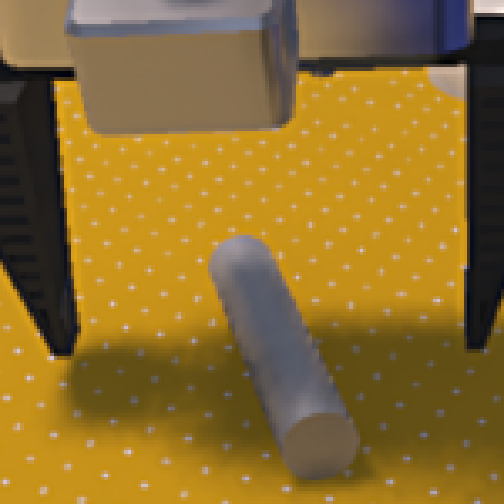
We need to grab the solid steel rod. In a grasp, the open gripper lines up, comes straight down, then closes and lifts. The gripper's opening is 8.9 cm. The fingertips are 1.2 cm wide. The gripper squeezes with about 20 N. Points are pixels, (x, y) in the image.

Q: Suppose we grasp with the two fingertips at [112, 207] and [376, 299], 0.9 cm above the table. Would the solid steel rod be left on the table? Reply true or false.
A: true
